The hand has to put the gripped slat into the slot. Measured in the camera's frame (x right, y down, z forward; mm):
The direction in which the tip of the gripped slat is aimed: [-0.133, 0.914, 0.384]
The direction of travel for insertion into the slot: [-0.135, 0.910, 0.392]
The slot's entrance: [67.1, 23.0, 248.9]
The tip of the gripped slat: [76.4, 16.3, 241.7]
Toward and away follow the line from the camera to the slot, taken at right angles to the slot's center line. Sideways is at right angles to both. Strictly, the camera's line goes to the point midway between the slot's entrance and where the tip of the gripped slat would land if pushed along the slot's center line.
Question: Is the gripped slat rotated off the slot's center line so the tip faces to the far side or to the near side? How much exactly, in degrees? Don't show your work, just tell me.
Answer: 0°
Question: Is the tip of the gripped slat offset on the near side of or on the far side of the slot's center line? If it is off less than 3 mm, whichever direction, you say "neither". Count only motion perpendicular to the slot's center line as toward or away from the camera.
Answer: neither
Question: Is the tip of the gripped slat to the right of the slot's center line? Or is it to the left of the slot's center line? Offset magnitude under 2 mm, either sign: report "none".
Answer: right
